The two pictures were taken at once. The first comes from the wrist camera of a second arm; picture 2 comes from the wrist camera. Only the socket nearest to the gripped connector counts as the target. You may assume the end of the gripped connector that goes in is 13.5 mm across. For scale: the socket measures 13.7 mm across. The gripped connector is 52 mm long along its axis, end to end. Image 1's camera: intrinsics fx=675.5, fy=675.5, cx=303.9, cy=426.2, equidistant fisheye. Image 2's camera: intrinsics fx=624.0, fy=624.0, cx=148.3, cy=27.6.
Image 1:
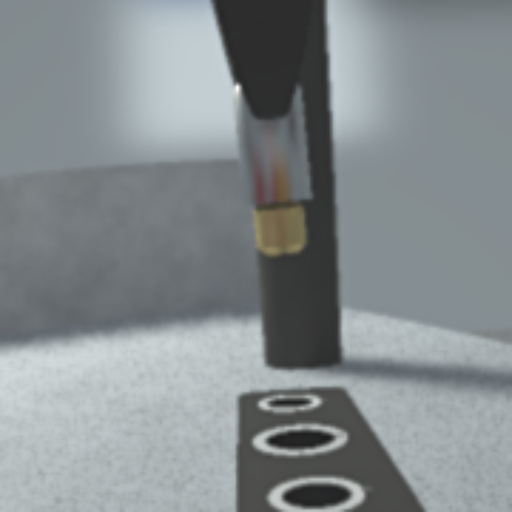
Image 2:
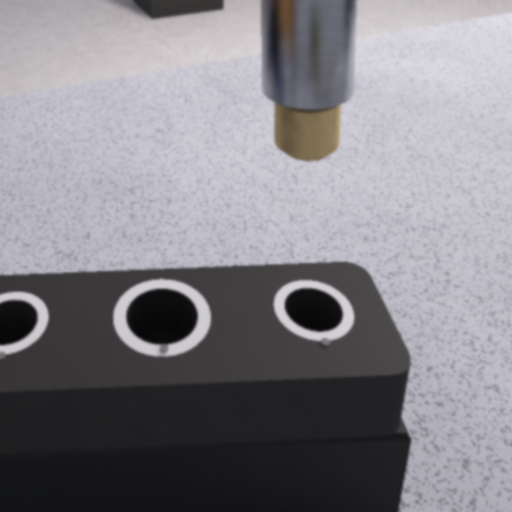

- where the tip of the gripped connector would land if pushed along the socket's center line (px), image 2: (293, 309)
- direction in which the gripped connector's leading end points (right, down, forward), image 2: [0.07, 0.95, 0.31]

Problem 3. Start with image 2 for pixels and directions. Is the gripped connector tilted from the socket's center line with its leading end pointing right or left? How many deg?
3 degrees right

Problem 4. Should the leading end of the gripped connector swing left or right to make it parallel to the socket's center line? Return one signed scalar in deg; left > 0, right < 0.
3
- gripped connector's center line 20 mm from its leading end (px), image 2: (307, 62)
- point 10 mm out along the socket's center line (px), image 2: (316, 275)
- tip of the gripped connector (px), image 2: (306, 150)
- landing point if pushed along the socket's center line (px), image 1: (291, 406)
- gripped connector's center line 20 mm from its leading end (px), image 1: (275, 180)
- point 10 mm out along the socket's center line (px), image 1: (288, 369)
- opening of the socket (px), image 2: (313, 309)
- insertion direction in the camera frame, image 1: [0.05, 0.96, 0.28]
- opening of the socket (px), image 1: (289, 402)

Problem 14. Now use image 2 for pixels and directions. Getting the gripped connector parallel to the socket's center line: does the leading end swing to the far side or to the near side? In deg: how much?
2 degrees to the far side

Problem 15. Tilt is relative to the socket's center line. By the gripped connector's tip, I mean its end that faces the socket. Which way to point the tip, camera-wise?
Away from the camera.
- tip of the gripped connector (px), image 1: (282, 252)
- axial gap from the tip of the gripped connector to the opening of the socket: 43.9 mm

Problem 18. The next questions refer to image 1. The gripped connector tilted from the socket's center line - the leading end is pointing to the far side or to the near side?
far side

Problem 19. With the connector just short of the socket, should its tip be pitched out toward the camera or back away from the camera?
Out toward the camera
